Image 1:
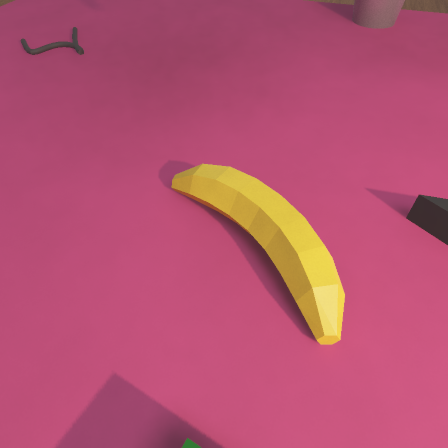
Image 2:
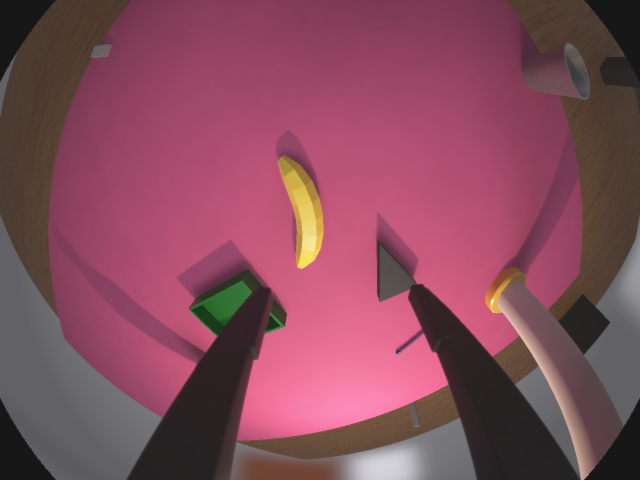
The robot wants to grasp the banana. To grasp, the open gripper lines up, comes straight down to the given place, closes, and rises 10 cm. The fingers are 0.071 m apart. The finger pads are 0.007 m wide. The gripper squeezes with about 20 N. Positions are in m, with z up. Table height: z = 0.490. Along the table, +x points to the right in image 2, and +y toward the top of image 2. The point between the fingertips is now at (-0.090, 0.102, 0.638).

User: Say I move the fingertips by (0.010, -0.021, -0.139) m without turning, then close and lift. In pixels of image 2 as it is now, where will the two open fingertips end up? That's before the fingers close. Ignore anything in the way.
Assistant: (307, 228) and (371, 228)

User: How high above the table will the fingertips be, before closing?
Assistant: 0.008 m

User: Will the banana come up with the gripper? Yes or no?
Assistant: No

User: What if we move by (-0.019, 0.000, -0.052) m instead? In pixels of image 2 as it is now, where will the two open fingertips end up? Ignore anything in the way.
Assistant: (259, 247) and (359, 247)

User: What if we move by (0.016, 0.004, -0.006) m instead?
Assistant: (303, 281) and (432, 277)

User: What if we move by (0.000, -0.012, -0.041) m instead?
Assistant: (285, 270) and (386, 268)

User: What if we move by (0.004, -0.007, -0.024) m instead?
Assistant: (286, 278) and (399, 276)
